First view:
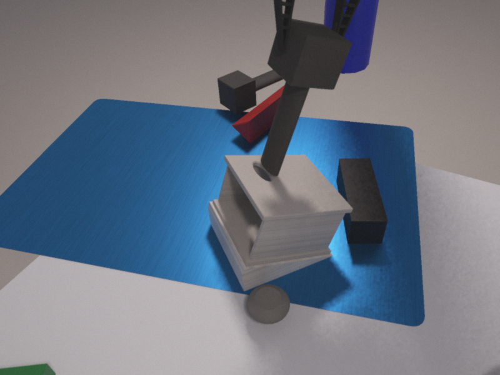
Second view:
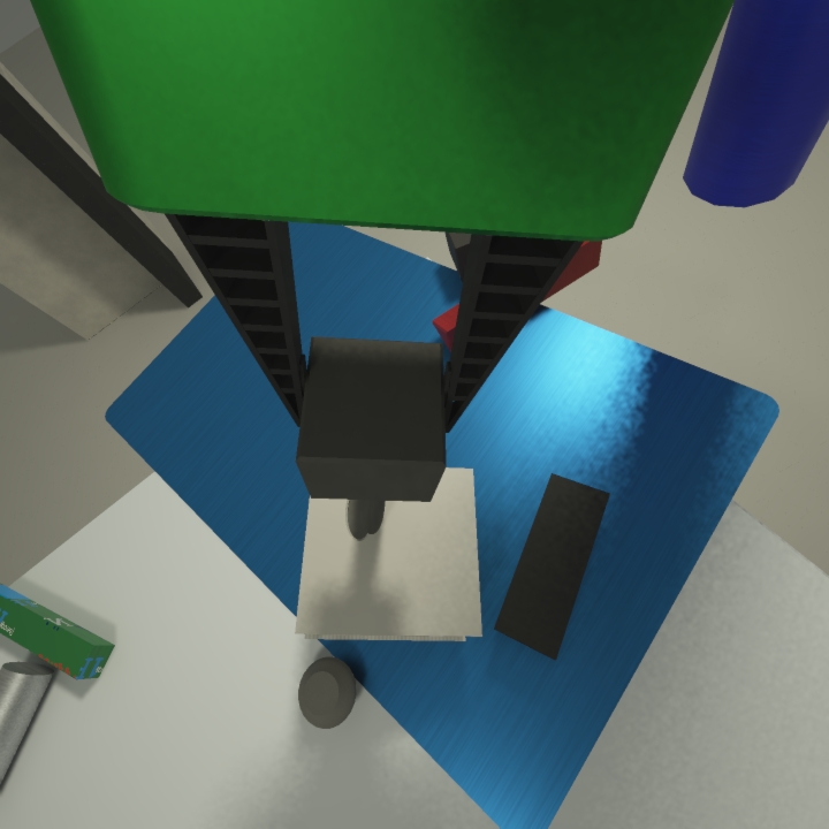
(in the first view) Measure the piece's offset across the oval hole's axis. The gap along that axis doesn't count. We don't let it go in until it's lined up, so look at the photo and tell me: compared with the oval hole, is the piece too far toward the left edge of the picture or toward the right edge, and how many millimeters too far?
Toward the right edge, 4 mm
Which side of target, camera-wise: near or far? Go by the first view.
Far.
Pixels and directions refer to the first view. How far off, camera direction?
4 mm too far from the camera.
